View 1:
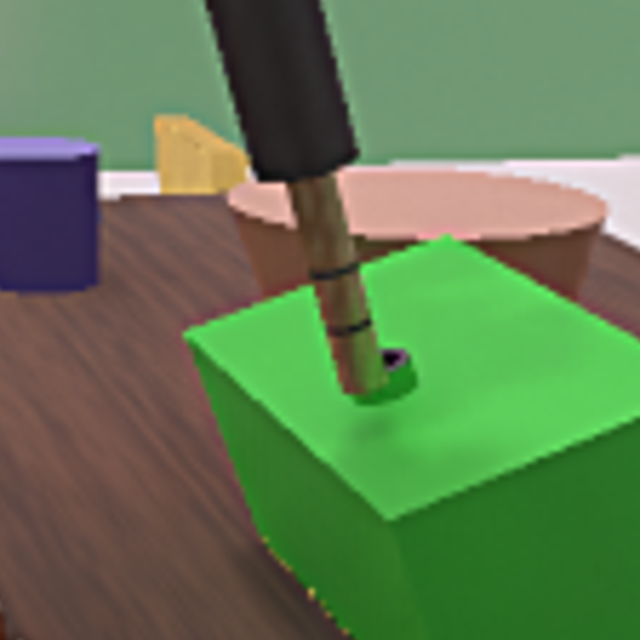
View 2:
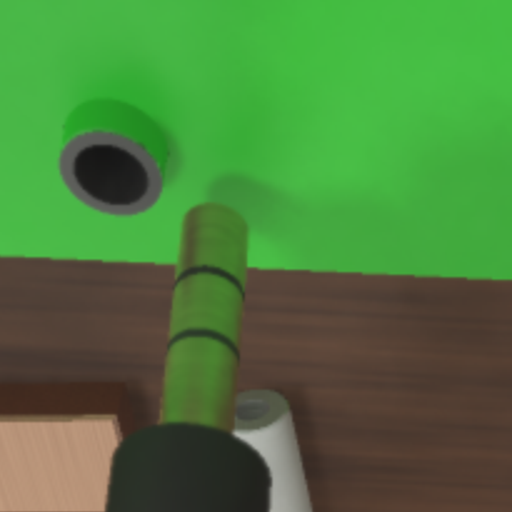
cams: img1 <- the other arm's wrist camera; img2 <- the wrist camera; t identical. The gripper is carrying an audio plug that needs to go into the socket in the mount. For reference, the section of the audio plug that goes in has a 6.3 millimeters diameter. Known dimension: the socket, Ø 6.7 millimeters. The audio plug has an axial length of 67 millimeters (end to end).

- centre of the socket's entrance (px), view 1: (377, 363)
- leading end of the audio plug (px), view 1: (366, 390)
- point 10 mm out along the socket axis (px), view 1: (354, 293)
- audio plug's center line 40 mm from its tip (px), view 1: (285, 83)
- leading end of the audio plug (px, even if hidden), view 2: (215, 223)
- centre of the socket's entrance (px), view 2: (111, 175)
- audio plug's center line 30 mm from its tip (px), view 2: (192, 476)
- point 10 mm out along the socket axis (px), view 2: (97, 258)
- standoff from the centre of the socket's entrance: 0.3 mm
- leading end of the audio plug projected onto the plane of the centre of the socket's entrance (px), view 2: (216, 221)
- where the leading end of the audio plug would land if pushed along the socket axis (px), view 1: (366, 392)
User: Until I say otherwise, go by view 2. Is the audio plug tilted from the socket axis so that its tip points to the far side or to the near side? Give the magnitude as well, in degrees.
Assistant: far side, 3°
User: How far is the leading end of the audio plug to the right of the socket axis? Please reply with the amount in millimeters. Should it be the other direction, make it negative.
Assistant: 9.9
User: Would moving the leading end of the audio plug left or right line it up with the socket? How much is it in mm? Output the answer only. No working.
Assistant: left, 9.9 mm
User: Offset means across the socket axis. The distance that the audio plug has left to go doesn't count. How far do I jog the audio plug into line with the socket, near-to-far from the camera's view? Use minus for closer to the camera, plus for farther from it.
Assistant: -2.4 mm
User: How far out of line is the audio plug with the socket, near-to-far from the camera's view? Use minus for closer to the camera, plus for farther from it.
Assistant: +2.4 mm
